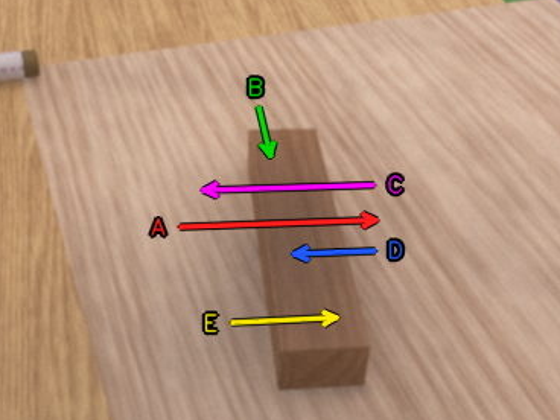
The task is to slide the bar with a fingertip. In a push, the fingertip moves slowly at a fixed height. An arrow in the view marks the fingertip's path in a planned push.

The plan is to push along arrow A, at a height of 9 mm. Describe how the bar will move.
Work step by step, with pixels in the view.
The push goes from [180, 226] to [375, 220].
In the view, it goes mostly right.
The center of mass is at [299, 242]. Projected to the push's height, it's at [299, 247].
The push's line passes above the center of mass.
Pushing right, above the center of mass, turns it clockwise.
Answer: It slides, and turns clockwise by about 45° (seen from above).
